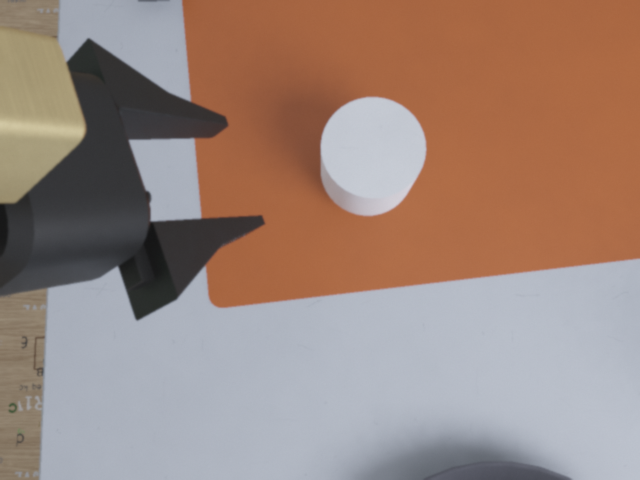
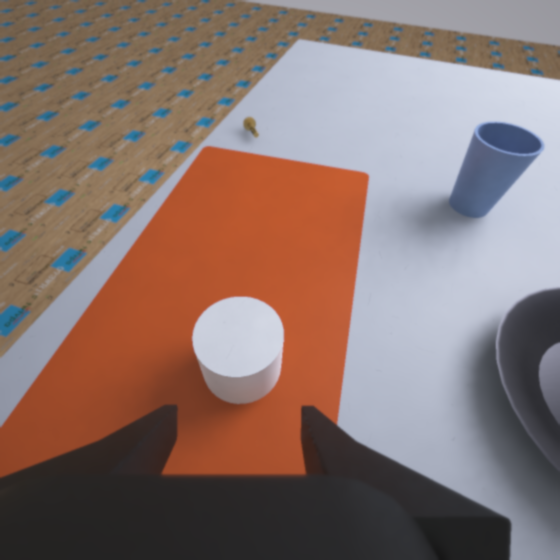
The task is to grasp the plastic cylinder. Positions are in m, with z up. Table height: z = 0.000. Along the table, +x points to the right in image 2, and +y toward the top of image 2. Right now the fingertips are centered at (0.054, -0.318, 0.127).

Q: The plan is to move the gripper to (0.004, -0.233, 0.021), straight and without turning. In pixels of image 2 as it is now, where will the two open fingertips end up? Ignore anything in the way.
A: (160, 346) and (220, 347)

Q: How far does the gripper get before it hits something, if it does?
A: About 0.099 m

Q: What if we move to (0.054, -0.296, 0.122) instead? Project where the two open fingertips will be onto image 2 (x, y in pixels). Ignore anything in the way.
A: (189, 371) and (297, 372)

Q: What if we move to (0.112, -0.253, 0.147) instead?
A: (325, 261) and (426, 263)
